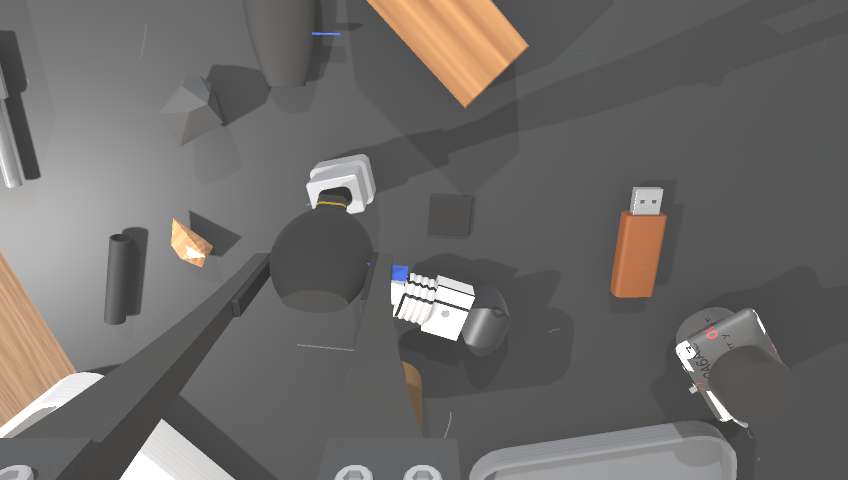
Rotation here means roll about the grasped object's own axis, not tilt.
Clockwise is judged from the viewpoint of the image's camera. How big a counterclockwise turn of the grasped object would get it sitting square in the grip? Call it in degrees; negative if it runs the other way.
+8.2

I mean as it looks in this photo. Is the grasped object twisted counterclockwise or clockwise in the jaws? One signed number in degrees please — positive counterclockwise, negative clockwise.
-8.2
